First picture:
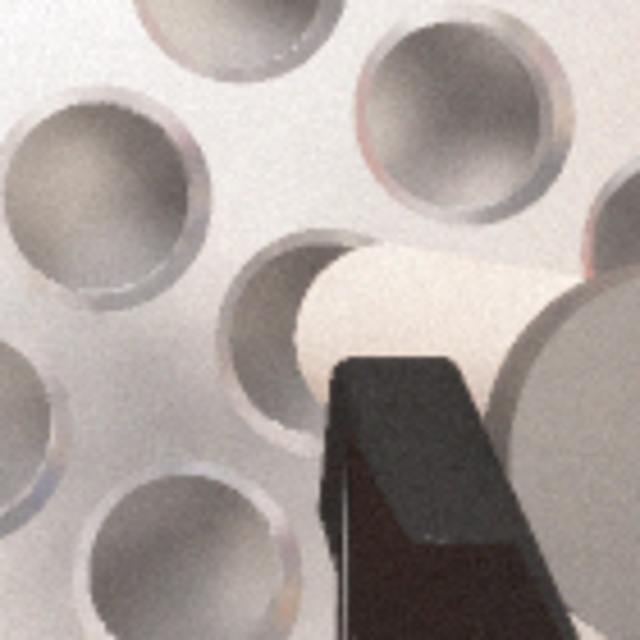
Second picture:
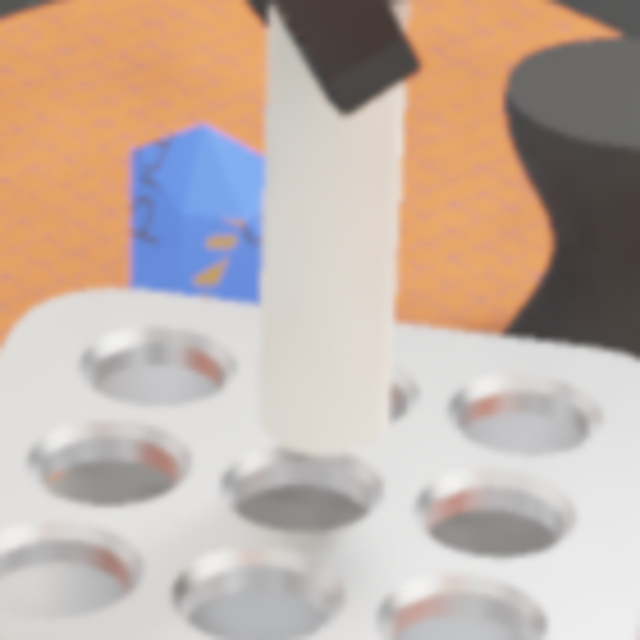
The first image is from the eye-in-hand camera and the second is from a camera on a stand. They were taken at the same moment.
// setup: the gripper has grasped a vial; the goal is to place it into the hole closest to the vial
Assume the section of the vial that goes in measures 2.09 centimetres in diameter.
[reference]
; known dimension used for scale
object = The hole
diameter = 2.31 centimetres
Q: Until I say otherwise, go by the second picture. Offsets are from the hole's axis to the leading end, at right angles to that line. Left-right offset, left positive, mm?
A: -2.9 mm
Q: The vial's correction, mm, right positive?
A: -2.9 mm
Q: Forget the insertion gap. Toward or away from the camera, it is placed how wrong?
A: Too much toward the camera
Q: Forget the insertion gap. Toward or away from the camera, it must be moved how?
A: Away from the camera
